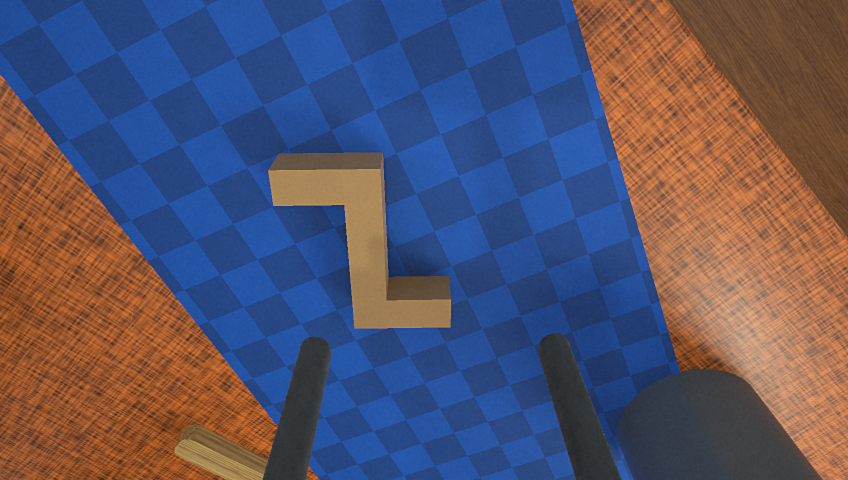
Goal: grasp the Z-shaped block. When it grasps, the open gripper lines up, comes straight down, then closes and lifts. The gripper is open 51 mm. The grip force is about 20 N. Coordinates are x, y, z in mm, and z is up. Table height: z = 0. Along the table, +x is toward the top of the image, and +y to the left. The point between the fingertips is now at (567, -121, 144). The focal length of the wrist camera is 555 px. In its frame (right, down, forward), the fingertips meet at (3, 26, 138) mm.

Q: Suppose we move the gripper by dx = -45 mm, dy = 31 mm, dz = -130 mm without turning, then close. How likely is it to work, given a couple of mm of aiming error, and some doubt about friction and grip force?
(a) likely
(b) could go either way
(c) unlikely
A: a

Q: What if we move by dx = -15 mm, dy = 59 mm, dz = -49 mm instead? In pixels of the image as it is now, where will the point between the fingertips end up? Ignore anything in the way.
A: (256, 289)

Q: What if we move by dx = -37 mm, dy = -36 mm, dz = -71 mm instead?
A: (520, 303)
